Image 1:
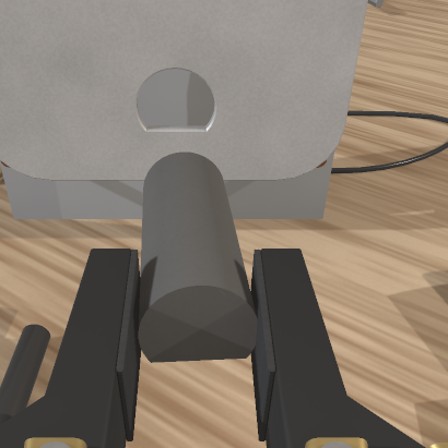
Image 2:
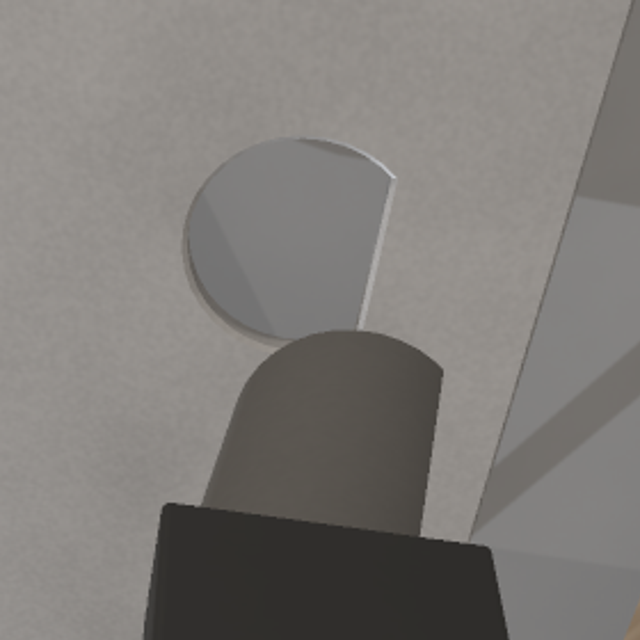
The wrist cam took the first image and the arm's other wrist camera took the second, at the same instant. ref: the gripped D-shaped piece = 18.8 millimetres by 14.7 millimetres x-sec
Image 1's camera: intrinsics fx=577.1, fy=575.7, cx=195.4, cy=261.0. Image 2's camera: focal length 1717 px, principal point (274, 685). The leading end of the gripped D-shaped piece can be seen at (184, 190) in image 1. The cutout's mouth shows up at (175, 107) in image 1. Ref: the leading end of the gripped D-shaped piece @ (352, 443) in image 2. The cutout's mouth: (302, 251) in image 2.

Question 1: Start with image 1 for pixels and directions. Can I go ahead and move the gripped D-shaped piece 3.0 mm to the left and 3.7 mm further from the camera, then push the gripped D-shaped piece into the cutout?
No. That move goes the wrong way. Tilt the gripped D-shaped piece's tail end 3° to the left and 8° further from the camera, pivoting on its leading end. Move the gripped D-shaped piece 3.0 mm to the left and 3.7 mm nearer to the camera. Then guide it straight in.
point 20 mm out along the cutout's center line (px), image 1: (173, 143)
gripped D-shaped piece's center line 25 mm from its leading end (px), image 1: (189, 245)
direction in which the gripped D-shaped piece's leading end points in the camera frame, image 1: [-0.06, -0.54, 0.84]
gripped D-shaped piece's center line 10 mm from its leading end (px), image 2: (337, 509)
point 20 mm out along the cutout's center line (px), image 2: (298, 363)
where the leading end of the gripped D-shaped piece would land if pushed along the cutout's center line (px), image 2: (349, 231)
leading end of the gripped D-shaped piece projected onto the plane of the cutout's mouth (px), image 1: (186, 120)
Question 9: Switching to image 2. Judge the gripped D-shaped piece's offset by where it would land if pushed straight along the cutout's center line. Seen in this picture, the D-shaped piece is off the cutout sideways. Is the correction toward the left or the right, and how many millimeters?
Toward the left, 4.3 mm
